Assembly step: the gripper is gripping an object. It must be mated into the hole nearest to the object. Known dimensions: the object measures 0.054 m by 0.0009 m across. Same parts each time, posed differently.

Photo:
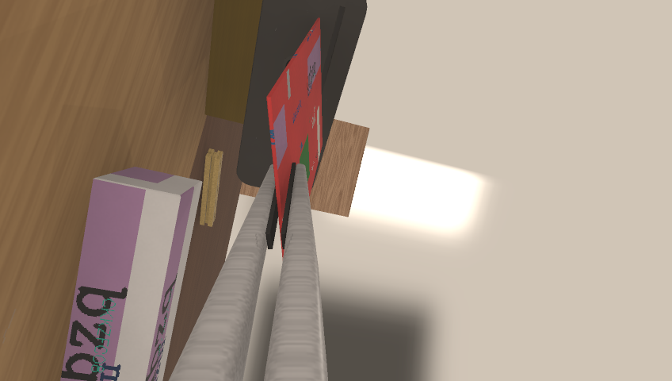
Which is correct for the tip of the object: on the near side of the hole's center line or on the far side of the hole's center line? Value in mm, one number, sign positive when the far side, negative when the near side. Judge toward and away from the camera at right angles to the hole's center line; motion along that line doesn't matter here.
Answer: +4.3

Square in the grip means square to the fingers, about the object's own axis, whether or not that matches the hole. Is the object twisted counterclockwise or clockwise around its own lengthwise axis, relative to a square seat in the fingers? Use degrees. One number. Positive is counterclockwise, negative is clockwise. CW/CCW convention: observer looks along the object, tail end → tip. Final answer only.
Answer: 0

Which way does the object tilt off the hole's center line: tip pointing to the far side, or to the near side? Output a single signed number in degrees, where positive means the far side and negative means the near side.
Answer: +3

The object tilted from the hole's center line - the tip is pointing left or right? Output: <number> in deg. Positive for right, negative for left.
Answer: +5
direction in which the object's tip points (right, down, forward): [0.08, -0.55, 0.83]

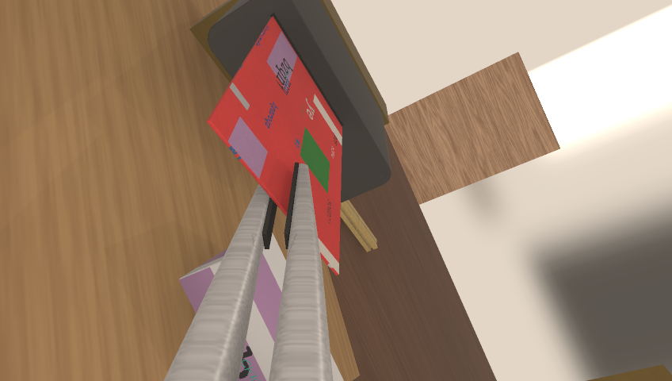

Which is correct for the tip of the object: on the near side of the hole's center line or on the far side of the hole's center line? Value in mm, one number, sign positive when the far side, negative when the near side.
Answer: +0.2

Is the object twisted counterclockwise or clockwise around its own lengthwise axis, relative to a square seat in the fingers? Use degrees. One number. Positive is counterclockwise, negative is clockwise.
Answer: +30

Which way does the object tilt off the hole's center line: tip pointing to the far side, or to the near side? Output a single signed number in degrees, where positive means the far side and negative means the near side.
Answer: 0

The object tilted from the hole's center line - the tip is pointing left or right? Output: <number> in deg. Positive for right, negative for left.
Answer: 0
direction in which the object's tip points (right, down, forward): [0.02, -0.60, 0.80]
